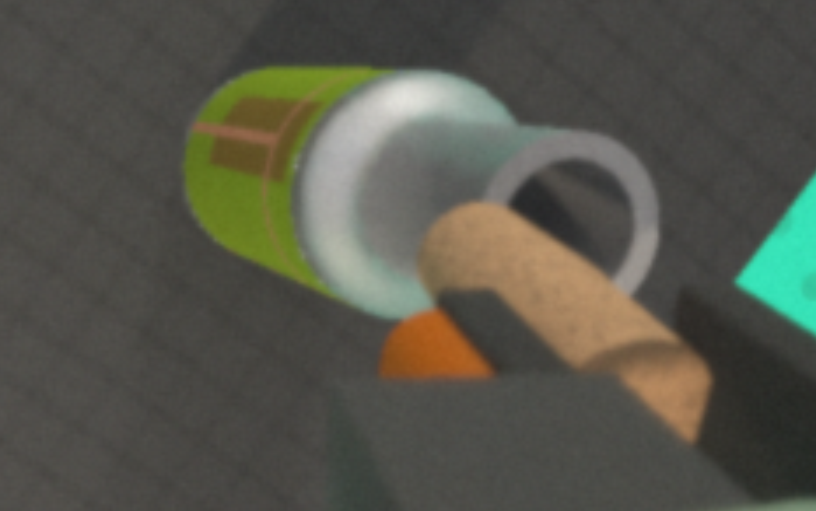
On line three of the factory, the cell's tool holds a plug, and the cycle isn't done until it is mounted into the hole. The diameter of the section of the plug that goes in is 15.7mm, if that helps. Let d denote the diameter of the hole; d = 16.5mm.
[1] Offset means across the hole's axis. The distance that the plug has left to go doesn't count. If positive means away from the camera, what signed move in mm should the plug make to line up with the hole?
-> +12.6 mm
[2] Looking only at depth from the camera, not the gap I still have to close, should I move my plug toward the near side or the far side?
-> Toward the far side.
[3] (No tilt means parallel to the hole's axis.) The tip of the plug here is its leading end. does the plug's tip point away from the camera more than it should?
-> no
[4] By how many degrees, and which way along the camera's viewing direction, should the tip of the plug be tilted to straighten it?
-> 6° away from the camera
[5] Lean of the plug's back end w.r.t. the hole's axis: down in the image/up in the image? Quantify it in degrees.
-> down, 18°
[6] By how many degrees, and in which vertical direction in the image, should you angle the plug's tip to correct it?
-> 18° down
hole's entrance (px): [568, 231]
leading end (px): [470, 253]
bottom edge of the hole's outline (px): [546, 302]
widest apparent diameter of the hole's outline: 149 px
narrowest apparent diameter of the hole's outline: 131 px
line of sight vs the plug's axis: 37°
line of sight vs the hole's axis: 30°
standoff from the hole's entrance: 3.8 mm
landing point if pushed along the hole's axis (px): [455, 249]
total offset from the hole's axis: 13.6 mm
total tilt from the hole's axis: 19°
